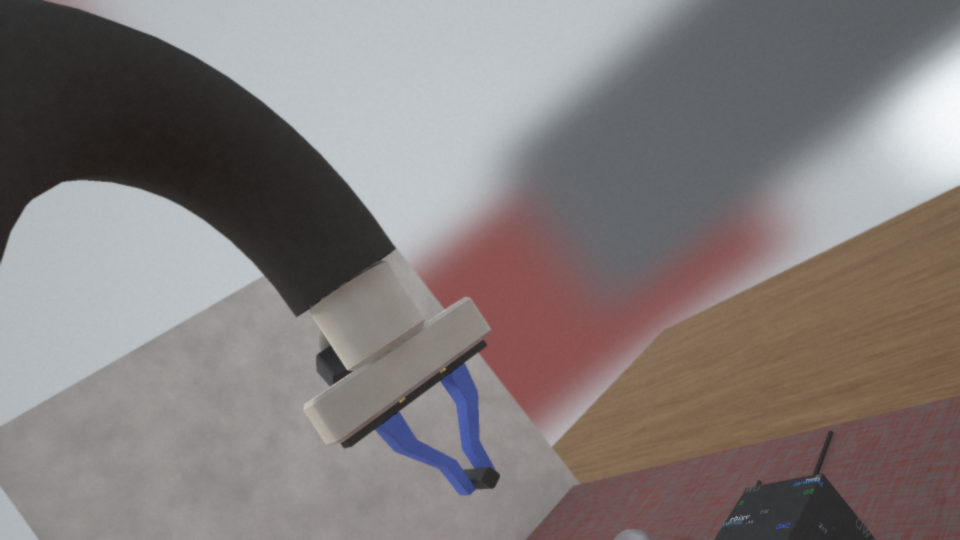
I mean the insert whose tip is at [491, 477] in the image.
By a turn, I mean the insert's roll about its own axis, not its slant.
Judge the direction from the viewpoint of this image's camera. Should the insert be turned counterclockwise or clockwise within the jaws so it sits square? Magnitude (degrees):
clockwise, 22.0 deg
